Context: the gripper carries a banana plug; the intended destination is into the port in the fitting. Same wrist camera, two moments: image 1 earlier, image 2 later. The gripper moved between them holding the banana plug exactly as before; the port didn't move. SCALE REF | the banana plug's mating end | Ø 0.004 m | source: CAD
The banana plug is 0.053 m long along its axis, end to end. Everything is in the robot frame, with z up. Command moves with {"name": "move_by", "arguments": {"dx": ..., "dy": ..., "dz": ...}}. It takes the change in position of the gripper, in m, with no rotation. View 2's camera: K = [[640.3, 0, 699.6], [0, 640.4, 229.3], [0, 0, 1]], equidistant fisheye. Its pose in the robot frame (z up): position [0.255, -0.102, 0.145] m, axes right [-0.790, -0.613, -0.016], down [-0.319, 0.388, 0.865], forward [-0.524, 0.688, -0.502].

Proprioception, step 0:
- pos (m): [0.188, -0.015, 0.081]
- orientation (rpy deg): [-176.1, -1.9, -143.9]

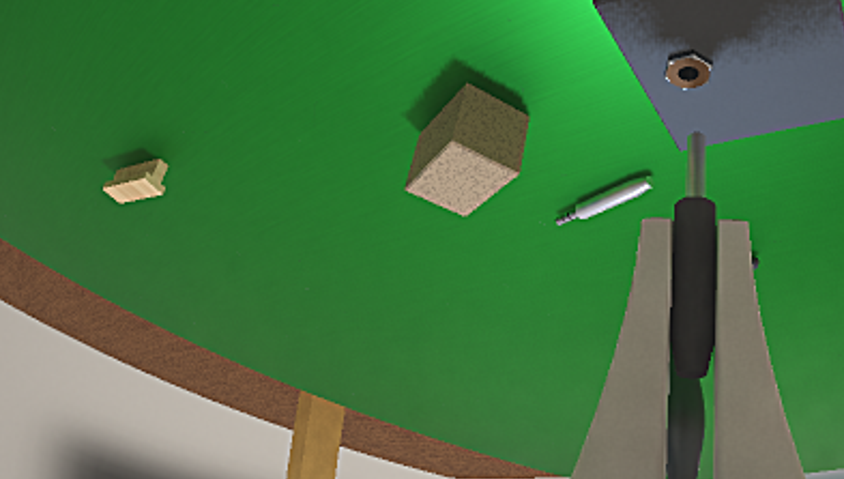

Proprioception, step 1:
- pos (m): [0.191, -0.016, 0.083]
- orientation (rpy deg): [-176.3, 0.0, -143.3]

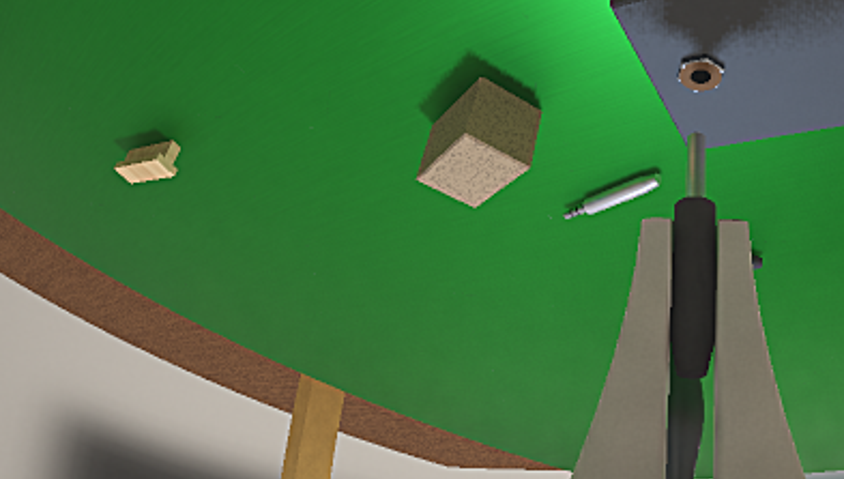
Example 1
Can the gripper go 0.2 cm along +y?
{"name": "move_by", "arguments": {"dx": 0.000, "dy": 0.002, "dz": 0.000}}
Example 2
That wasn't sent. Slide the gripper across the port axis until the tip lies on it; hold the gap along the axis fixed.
{"name": "move_by", "arguments": {"dx": 0.004, "dy": -0.006, "dz": 0.000}}
